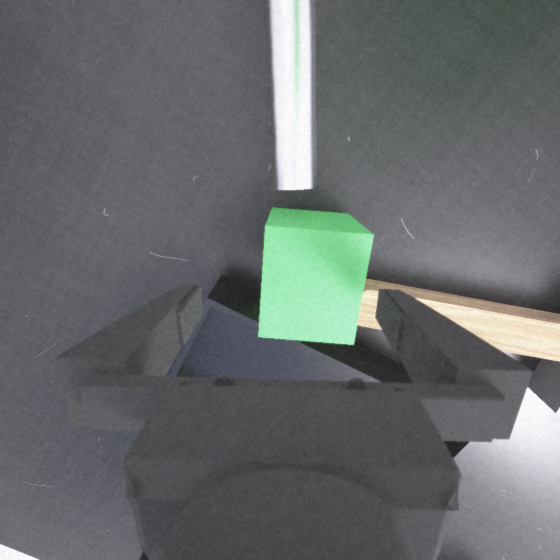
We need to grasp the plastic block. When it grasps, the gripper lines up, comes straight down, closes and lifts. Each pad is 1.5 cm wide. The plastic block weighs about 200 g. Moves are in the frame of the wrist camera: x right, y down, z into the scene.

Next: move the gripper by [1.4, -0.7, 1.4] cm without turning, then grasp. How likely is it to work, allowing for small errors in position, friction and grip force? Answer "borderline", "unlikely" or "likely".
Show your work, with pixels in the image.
Open fingertips: [235, 284] and [395, 287]
Their height above the table: 6.4 cm
Way in: clear.
The fingers overlap it by 0.6 cm from their tips.
Width at the pads: 5.3 cm
Once gripped, the pads press on it head-on.
Weight: about 200 g
Center of mass: [308, 268], 0.1 cm horizontally from the middle of where it's gripped
The pads can hold that.
Answer: likely

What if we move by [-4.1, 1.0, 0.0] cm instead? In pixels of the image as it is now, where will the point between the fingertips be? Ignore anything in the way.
[205, 321]
